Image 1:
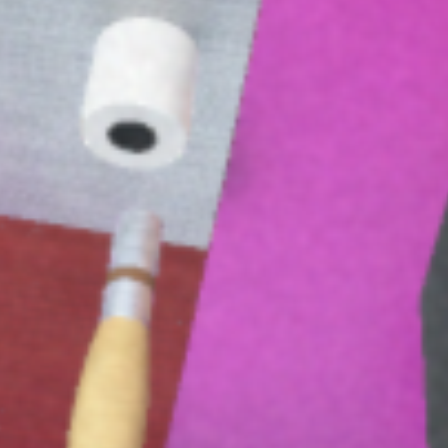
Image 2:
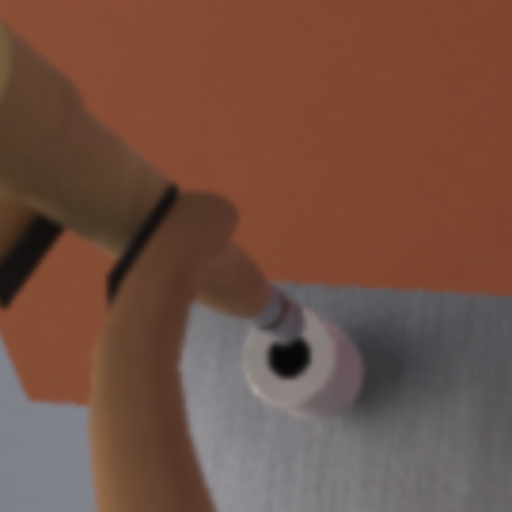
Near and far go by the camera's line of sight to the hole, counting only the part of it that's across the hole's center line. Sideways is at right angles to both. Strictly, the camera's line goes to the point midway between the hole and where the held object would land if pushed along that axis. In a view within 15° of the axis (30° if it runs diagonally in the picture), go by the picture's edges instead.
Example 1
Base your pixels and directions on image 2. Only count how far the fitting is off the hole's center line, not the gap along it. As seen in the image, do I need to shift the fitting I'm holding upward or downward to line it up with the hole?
downward
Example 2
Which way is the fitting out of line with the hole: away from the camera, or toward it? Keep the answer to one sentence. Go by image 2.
It is out of line toward the camera.
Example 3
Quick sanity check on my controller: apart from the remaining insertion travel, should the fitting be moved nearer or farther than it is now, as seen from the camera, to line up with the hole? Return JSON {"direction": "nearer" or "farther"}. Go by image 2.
{"direction": "farther"}
